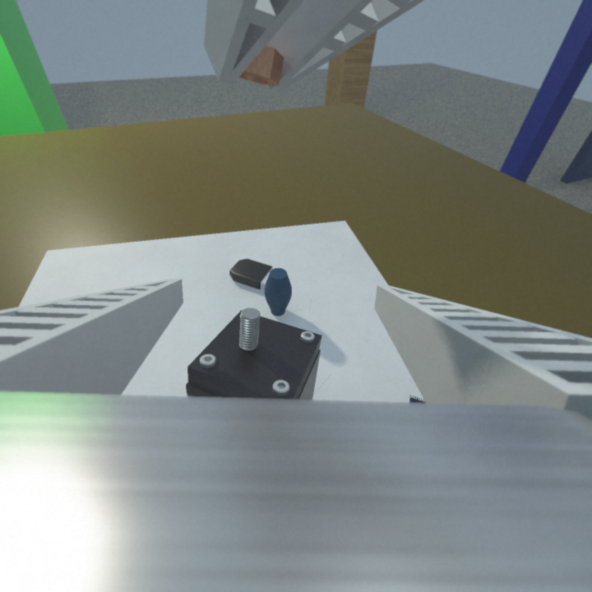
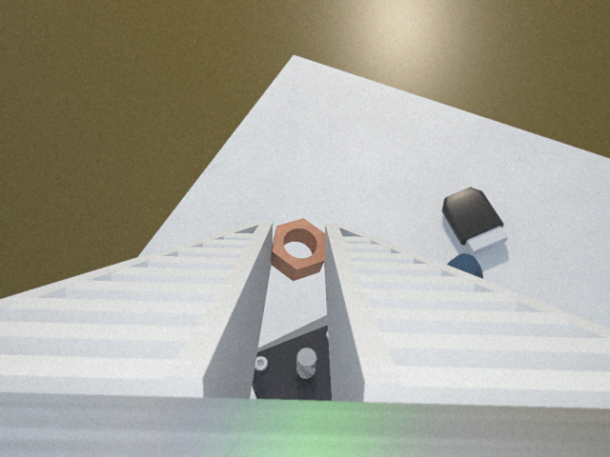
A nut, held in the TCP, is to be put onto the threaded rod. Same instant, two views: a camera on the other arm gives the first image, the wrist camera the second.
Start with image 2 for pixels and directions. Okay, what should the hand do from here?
Swing the nut's tail end 8° left, pivoting on its leading end. Shift the nut 4.5 mm right and 1.0 mm toward the camera. Then push it straight on.

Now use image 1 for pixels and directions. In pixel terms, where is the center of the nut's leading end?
[252, 78]

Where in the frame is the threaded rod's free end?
[250, 312]

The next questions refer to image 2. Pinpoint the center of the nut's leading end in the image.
[296, 255]

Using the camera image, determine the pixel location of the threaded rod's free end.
[306, 357]

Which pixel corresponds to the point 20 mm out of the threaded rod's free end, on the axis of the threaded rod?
[308, 339]

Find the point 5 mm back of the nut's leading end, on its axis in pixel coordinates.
[299, 246]

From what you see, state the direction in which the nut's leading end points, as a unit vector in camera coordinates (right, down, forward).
[-0.17, 0.50, 0.85]

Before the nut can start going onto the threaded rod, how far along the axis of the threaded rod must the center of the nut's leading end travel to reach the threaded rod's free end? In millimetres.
78.1 mm

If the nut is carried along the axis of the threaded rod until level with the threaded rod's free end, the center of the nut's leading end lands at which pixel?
[295, 354]

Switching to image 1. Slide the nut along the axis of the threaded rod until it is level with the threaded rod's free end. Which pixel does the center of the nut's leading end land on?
[240, 315]
